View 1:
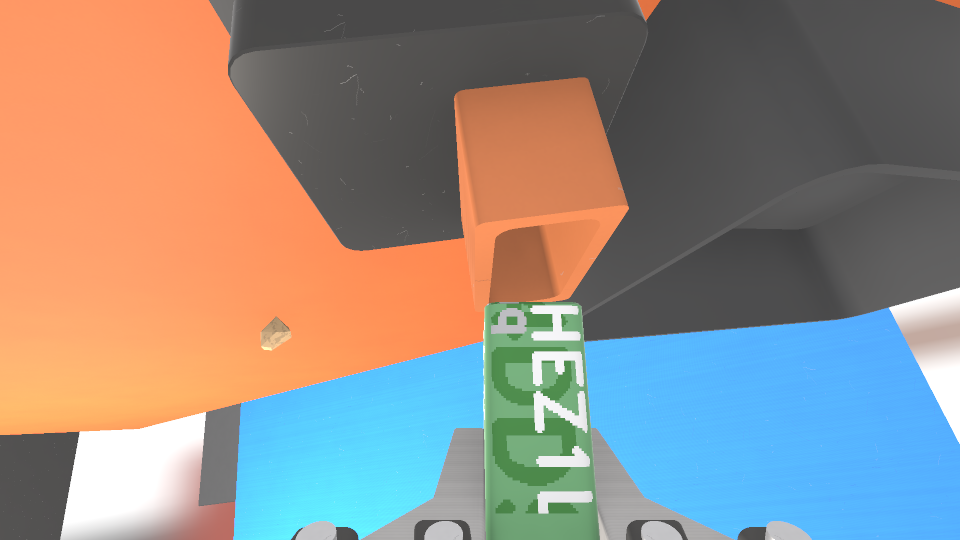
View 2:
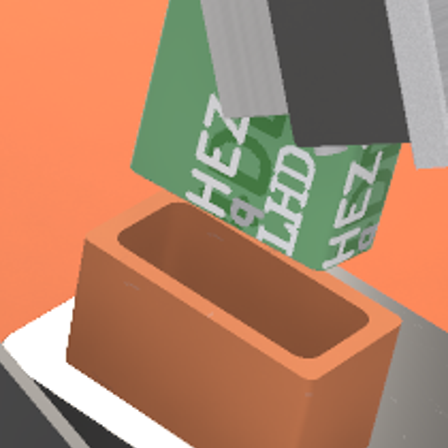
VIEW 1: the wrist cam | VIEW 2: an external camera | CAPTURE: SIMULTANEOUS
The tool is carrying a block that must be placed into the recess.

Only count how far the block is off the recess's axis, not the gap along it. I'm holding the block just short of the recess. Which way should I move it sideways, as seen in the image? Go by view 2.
Right.
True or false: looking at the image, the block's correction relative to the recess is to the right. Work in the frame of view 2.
True
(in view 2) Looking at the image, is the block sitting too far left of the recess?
Yes
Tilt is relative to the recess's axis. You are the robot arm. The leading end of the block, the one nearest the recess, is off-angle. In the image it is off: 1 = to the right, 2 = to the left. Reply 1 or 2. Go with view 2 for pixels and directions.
2
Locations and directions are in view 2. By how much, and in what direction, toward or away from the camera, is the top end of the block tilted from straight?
8.5° away from the camera
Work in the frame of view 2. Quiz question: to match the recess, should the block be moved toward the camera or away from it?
Toward it
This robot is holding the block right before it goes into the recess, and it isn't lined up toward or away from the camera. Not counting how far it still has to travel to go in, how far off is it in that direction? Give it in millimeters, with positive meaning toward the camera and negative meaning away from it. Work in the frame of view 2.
-5.2 mm
